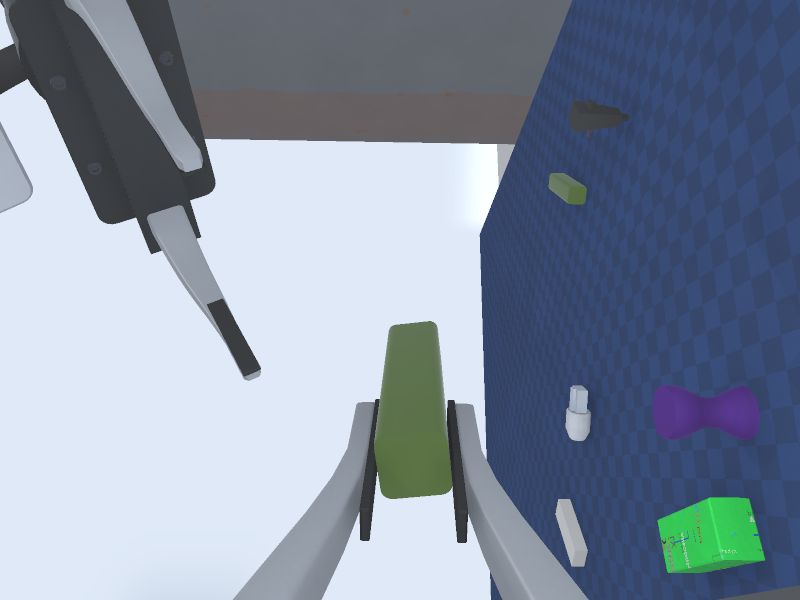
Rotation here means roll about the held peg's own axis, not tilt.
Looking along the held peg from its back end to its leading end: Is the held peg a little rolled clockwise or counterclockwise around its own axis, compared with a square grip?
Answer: counterclockwise
